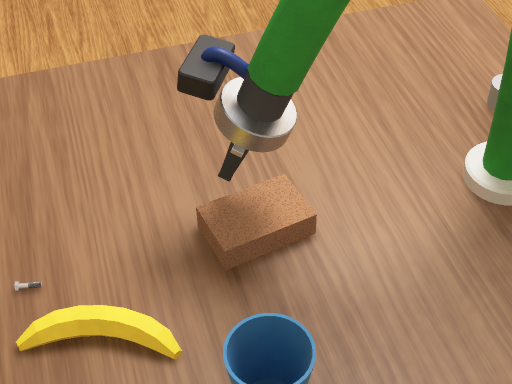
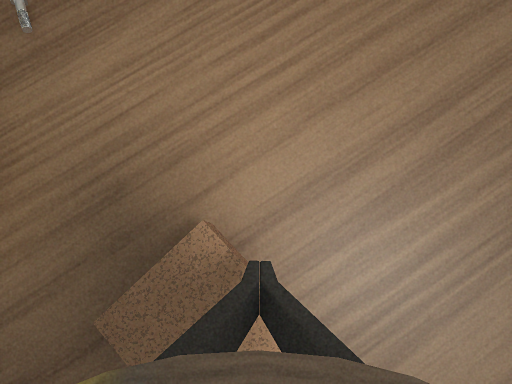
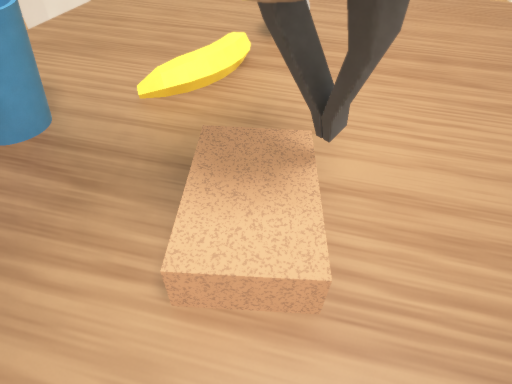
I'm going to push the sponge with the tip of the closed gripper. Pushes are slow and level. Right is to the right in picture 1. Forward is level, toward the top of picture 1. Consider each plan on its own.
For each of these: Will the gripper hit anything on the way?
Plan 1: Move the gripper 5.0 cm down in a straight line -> Yes
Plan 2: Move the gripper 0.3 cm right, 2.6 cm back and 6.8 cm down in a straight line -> Yes
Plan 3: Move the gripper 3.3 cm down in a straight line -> Yes
